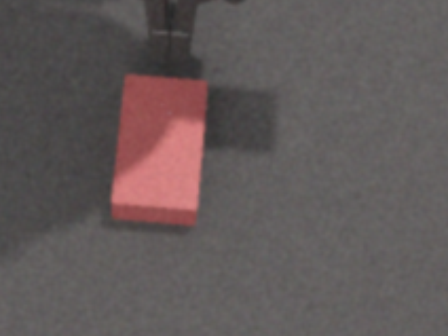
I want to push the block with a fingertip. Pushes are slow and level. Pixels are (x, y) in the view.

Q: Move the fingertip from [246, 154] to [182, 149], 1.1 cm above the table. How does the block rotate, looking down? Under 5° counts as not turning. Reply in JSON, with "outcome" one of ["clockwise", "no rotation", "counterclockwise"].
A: {"outcome": "no rotation"}
